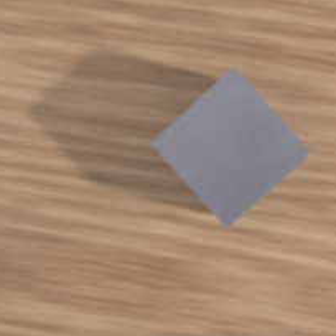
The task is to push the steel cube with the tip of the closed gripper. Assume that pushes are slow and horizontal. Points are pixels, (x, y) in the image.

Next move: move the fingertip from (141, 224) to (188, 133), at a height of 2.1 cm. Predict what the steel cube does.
It slides, and turns clockwise by about 30° (seen from above).
